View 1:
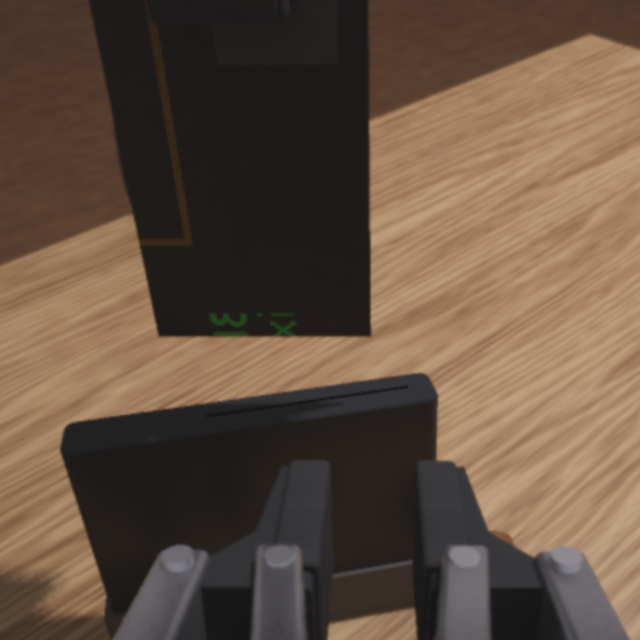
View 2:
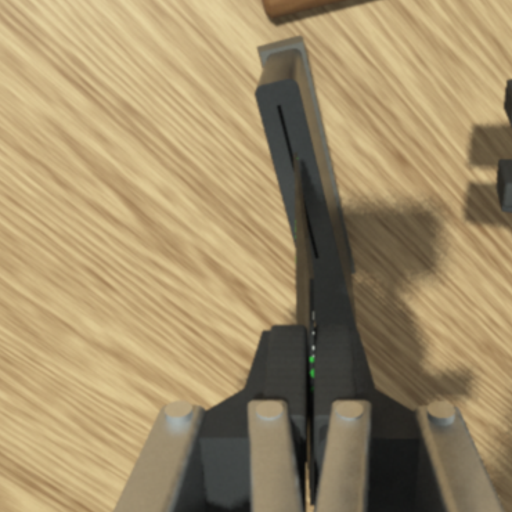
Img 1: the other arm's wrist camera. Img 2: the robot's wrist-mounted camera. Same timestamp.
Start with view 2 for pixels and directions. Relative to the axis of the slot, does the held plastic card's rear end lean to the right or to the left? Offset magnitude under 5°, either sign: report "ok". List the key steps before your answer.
Tip at (296,237)
50 mm back along its center line: (303,314)
If it were straight, that would be at (292,318)
The difference has a component of 11.6 px to the right
At about 4.08 px/mm, that's 11.6 / 4.08 = 2.8 mm
Its rear end leans asin(2.8 / 50) = 3° that way, so its tip points to the left
Answer: ok

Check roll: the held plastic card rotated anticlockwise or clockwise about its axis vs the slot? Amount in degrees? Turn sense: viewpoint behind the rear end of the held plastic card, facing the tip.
clockwise, 13°

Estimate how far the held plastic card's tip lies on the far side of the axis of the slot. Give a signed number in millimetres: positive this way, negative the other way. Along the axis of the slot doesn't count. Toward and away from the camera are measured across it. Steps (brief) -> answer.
View 2: tip at (296,237), slot at (298,185)
View 1: tip at (264,336), slot at (309,401)
Let g be the gap along the axis, d the offset away from view 2's camera, and s the offset to the right in view 2
s ≈ 0.2 mm
In view 2 it looks 15.9 mm out along the axis: 0.33 g + 0.94 d = 15.9
In view 1 it looks 17.3 mm out along the axis: 0.82 g + 0.11 d - 0.56 s = 17.3
Solving: g = 19.9 mm, d = 9.9 mm
Answer: 9.9

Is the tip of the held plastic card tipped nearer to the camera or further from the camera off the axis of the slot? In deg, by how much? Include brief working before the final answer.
Tip at (296,237)
50 mm back along its center line: (303,314)
If it were straight, that would be at (292,318)
The difference has a component of 4.6 px nearer to the camera
At about 3.54 px/mm, that's 4.6 / 3.54 = 1.3 mm
Its rear end leans asin(1.3 / 50) = 1° that way, so its tip points further from the camera
Answer: further, 1°
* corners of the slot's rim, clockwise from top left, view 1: (210,414), (403,386), (404,388), (210,416)
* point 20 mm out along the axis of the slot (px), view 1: (303,336)
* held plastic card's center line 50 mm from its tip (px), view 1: (243,142)
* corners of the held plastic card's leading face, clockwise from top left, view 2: (294,156), (297,156), (298,310), (296,310)
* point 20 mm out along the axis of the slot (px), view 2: (297,207)
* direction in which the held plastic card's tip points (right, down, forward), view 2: [-0.05, -0.41, 0.91]
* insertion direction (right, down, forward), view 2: [0.01, -0.43, 0.90]
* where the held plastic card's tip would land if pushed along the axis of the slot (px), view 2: (297,213)
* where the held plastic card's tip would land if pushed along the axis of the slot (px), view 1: (272,400)

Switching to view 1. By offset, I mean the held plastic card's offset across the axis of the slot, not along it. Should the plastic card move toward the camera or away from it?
toward

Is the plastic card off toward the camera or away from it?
away

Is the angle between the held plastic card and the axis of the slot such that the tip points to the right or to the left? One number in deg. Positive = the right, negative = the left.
-1
